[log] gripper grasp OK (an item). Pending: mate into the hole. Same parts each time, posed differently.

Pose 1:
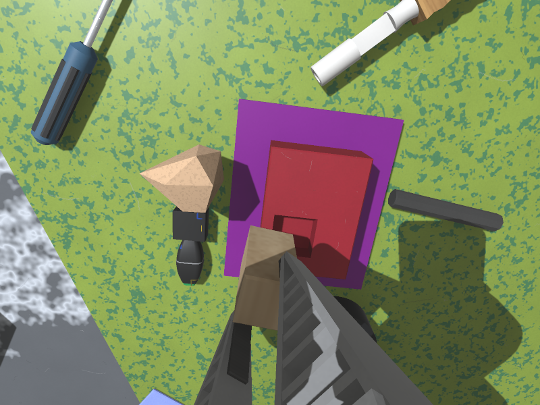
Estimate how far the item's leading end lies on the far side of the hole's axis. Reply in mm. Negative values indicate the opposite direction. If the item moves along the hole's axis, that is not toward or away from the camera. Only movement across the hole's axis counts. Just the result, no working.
+1.3
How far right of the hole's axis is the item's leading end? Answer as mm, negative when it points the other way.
-12.5
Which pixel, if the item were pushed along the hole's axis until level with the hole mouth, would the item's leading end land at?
(266, 241)

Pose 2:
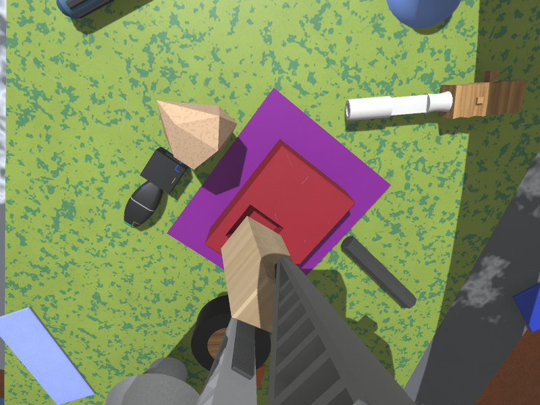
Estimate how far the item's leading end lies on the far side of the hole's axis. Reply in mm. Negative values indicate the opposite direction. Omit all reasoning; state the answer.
-1.3
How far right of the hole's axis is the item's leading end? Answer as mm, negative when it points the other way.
-1.4
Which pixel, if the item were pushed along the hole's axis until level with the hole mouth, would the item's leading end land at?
(251, 229)

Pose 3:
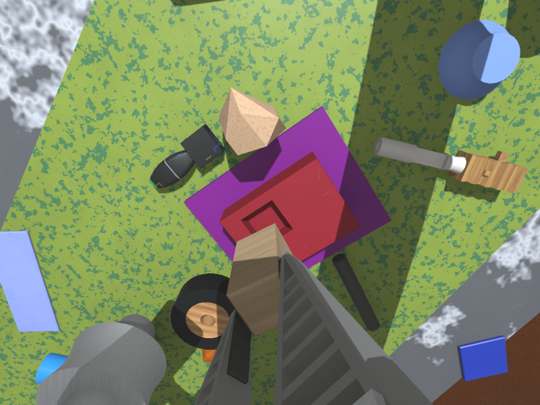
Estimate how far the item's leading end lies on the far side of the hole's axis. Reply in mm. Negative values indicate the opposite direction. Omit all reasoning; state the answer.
-0.1
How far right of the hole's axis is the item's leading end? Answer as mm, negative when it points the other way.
-0.1
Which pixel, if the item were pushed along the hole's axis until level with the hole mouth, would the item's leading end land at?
(266, 224)

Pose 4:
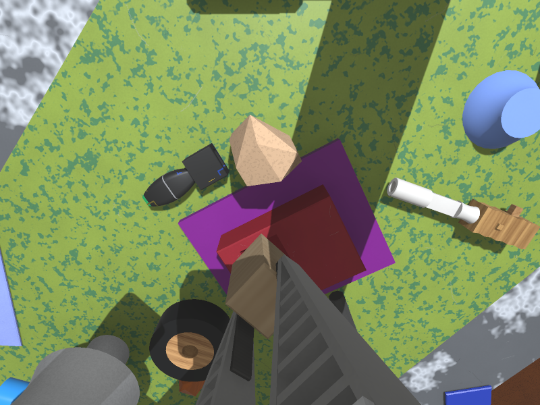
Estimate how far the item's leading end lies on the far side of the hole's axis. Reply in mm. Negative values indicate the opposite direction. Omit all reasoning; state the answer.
-4.5
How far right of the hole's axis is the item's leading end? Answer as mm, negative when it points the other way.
-2.5
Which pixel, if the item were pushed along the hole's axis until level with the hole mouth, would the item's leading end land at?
(262, 251)

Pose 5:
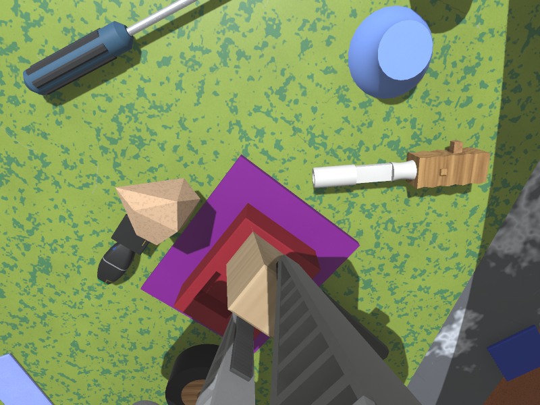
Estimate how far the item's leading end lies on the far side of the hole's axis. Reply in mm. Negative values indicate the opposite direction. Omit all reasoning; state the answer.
-25.0
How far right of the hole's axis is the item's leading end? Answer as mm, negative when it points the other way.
+13.6
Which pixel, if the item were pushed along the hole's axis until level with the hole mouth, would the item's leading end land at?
(256, 255)
